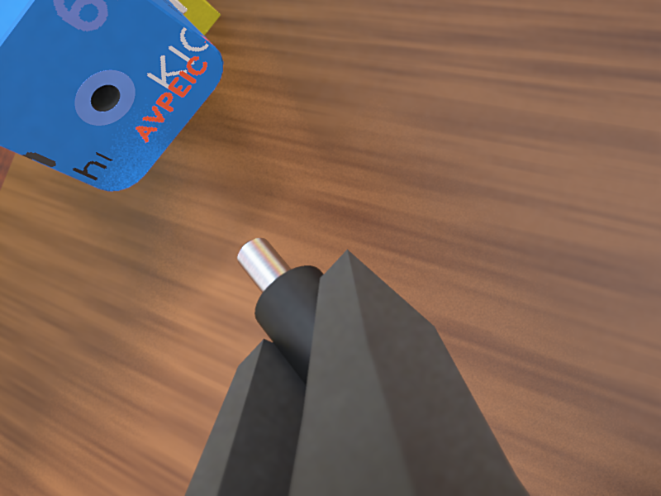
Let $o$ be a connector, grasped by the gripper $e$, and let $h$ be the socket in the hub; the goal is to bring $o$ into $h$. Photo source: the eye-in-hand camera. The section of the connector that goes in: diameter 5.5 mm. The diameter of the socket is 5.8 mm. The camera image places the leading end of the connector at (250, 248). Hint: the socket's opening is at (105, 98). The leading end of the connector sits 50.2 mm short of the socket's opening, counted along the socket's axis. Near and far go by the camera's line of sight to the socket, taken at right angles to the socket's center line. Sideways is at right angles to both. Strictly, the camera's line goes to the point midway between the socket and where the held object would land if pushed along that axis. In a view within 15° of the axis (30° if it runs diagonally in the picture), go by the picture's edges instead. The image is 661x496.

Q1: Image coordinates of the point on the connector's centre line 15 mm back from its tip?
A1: (304, 315)
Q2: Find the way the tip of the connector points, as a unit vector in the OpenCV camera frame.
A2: [-0.56, -0.62, 0.55]
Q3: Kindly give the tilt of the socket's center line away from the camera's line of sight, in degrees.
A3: 39°
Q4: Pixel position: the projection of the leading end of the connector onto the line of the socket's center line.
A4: (240, 270)
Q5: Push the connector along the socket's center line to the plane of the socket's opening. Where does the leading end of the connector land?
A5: (111, 78)
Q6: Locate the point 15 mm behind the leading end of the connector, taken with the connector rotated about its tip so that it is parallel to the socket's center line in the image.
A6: (304, 315)
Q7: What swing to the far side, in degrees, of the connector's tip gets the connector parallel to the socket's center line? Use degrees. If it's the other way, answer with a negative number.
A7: 0
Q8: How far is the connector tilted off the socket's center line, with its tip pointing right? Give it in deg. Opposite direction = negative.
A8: 0
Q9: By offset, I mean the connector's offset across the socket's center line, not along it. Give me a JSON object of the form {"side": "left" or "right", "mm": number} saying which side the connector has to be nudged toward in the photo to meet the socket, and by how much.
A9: {"side": "left", "mm": 3}
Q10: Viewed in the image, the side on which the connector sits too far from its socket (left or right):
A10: Right
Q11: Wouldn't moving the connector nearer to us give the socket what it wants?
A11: No
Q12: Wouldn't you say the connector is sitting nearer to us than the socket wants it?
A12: Yes
